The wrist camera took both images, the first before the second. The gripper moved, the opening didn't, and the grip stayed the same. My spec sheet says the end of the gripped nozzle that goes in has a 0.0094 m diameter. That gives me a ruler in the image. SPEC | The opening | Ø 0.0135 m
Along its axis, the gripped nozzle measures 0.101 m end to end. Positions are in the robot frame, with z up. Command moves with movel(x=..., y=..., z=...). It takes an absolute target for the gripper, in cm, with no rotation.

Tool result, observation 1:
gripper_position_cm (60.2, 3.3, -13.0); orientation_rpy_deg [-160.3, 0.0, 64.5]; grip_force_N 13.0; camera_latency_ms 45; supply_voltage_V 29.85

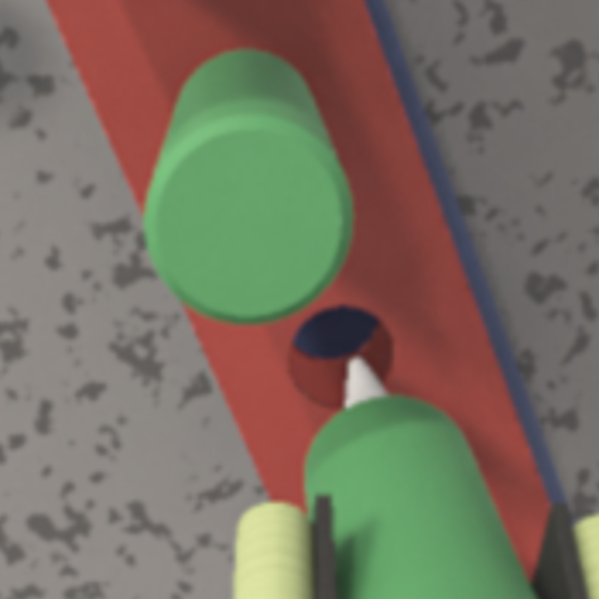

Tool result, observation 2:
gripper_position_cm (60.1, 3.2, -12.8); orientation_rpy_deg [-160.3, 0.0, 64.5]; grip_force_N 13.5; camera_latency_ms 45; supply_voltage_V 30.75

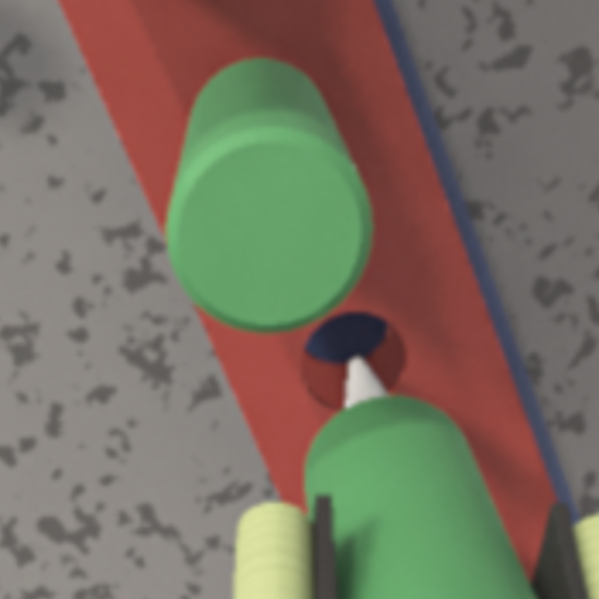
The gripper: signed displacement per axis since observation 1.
(-0.1, -0.1, 0.2)
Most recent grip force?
13.5 N
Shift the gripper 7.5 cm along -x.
movel(x=52.6, y=3.2, z=-12.8)
